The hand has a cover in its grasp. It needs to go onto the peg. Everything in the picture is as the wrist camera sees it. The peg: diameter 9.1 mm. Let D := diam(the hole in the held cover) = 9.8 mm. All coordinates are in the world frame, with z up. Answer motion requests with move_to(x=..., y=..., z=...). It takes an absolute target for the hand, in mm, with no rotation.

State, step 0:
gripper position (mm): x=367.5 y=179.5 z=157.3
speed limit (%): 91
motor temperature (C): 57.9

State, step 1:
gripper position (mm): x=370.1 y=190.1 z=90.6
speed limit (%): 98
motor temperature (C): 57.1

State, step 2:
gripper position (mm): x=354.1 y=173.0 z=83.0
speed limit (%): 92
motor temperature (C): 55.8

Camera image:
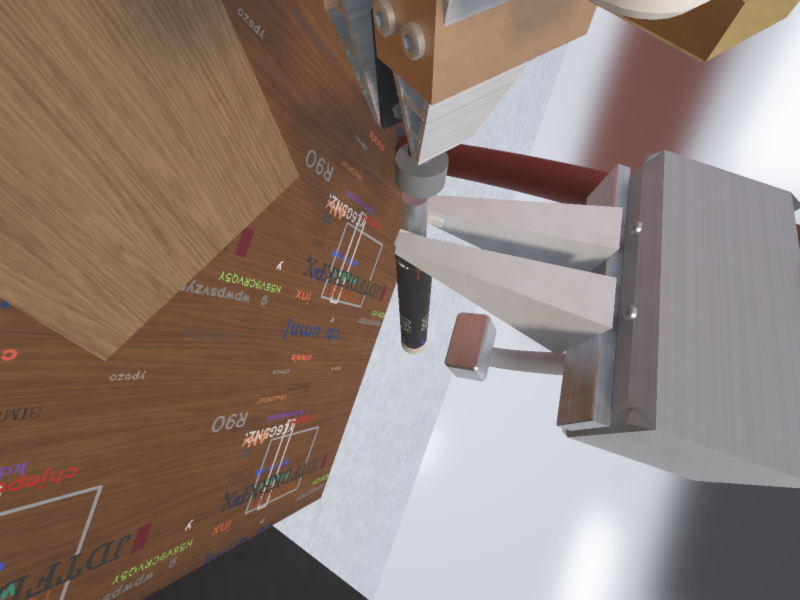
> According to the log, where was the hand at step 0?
x=367.5 y=179.5 z=157.3
